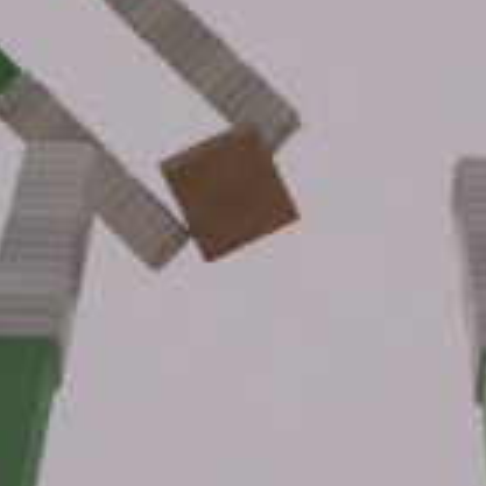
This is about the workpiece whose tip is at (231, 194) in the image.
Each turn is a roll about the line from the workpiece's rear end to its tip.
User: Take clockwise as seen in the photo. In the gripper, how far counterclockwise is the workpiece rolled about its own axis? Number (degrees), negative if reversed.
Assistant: -20
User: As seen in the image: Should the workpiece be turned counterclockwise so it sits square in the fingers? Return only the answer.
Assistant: Yes
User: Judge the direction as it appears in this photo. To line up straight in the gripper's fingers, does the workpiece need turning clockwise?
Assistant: No
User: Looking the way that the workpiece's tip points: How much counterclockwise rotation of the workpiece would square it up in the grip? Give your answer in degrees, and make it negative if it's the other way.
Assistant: -20
